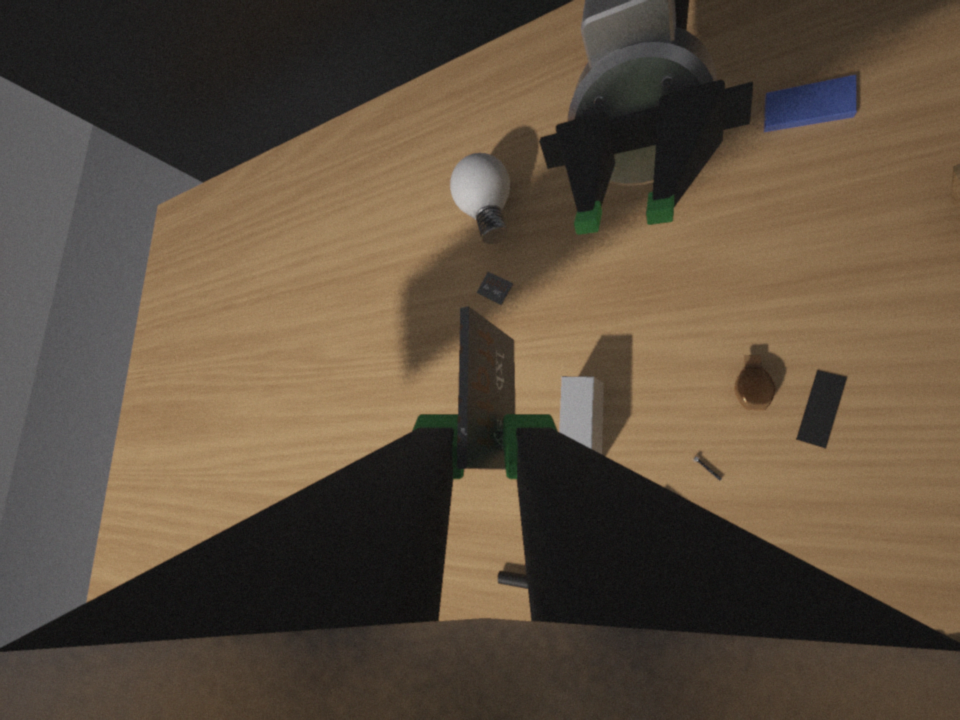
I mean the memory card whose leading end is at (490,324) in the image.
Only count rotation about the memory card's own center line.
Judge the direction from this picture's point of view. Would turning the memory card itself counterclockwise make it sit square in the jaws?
no
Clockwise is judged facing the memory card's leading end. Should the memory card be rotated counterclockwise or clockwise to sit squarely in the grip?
counterclockwise
